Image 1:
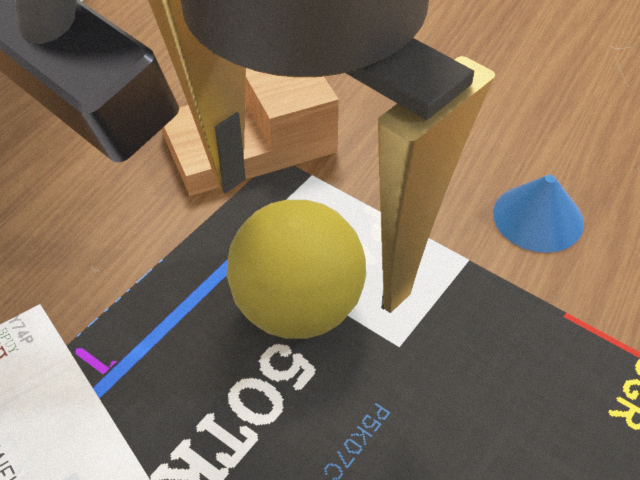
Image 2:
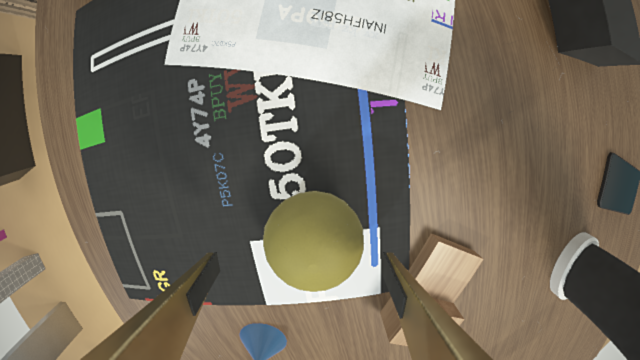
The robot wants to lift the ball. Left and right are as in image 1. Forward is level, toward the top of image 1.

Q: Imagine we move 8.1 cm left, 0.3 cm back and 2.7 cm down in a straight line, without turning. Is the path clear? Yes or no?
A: Yes
